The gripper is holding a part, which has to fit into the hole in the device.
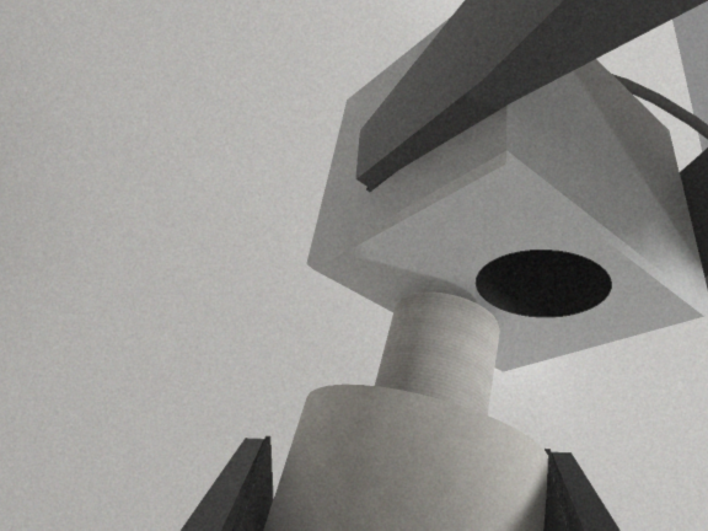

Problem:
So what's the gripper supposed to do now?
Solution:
Tilt the part's back end 7 degrees to the right and 2 degrees nearer to the camera, pivoting on its tip. Move the part 16 mm to the right and 10 mm nearer to the camera. Then slide it straight in.
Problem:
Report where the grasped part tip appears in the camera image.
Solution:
[447, 316]
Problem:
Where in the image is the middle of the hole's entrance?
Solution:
[542, 286]
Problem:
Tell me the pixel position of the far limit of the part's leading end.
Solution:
[449, 337]
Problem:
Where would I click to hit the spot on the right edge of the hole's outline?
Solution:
[611, 289]
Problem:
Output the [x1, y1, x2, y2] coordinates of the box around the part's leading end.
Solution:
[398, 291, 497, 339]
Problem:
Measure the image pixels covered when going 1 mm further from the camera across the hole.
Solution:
3.2
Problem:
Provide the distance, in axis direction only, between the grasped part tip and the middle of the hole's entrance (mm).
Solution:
1 mm
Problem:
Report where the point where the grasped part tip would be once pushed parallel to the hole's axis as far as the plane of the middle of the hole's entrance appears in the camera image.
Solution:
[447, 310]
